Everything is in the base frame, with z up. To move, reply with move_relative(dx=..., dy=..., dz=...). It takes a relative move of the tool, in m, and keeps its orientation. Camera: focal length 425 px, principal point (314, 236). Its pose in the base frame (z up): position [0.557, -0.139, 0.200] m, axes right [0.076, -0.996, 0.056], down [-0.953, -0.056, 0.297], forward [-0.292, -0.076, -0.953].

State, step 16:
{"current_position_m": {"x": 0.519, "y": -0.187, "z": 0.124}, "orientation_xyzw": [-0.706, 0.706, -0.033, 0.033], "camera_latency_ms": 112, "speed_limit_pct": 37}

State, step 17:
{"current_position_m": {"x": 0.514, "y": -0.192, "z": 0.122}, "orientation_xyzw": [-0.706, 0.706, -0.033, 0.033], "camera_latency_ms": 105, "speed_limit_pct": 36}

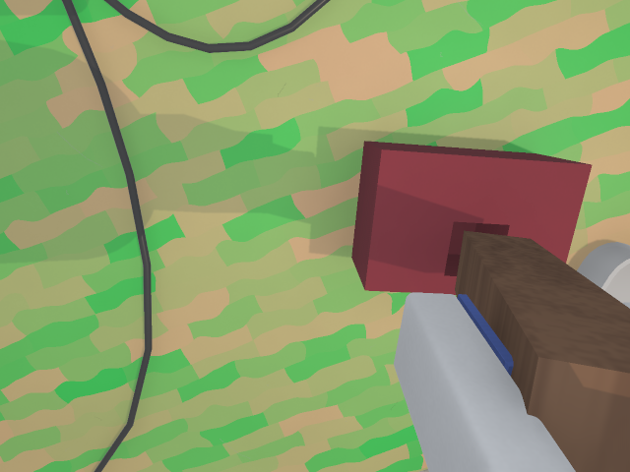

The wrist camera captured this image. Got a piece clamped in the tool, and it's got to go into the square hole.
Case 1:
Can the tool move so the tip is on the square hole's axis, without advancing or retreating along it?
move_relative(dx=0.000, dy=-0.001, dz=0.000)

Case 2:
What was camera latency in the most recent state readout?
105 ms
